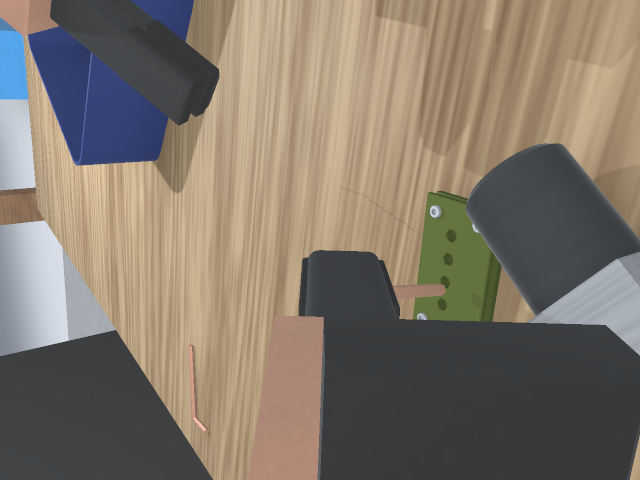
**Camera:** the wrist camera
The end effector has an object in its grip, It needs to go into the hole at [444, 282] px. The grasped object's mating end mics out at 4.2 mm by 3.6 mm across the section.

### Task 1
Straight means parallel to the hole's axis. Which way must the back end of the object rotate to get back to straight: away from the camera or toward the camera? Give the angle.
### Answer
Away from the camera, 13°
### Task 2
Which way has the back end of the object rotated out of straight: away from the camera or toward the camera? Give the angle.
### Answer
Toward the camera, 13°
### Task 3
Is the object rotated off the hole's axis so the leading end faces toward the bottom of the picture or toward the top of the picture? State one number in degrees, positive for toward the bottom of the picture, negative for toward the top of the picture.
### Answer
7
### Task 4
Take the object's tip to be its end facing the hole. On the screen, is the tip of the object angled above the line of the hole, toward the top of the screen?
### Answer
No
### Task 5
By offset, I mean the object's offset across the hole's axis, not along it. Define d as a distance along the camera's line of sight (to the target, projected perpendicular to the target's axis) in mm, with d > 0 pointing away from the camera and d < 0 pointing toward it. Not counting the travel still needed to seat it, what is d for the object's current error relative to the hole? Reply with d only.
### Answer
-3.5
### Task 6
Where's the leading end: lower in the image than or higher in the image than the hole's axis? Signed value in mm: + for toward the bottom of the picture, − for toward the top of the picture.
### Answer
2.1
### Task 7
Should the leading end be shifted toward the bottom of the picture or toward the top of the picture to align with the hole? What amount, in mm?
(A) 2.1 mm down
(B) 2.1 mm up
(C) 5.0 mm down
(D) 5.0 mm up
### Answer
B
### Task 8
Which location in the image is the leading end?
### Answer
[441, 289]
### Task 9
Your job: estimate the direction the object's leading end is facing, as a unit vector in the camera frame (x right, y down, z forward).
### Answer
[0.69, 0.03, 0.72]
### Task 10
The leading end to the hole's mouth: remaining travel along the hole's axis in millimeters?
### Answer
6.2 mm
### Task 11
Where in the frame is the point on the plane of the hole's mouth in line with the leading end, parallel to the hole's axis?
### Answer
[453, 286]
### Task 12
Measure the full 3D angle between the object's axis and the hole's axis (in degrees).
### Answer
15
